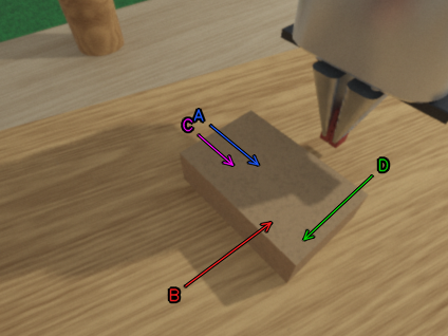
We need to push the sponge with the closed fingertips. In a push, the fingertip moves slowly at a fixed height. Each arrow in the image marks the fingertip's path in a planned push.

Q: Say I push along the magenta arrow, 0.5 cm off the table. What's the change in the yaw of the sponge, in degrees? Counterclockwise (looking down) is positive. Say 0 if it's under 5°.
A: 0
